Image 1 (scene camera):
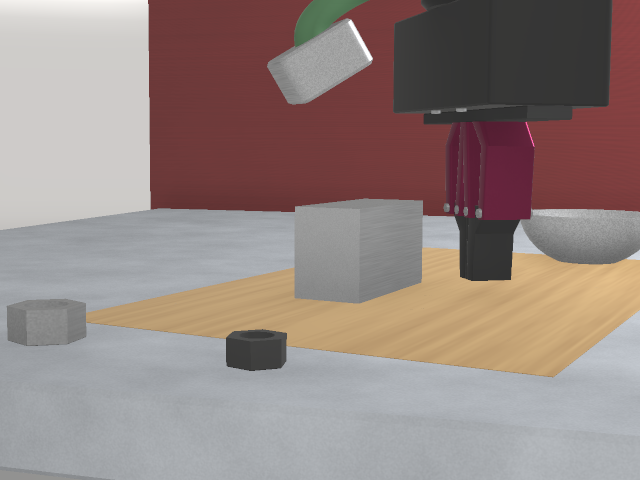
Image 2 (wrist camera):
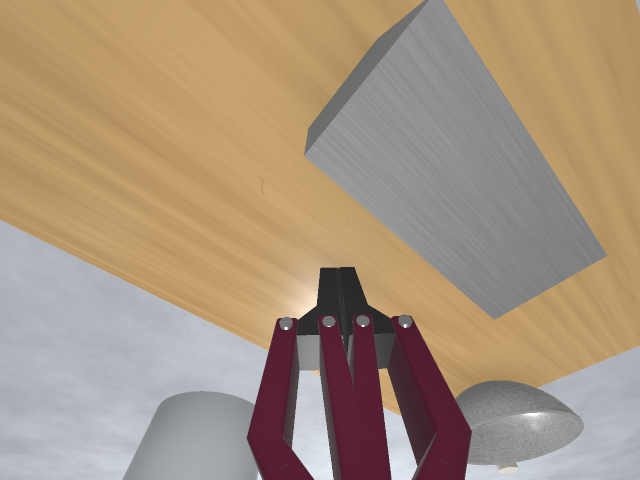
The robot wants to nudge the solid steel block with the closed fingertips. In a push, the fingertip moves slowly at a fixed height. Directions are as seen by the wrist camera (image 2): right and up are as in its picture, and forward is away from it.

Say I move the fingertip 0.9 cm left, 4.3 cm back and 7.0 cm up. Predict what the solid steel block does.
It slides, and turns clockwise by about 30° (seen from above).
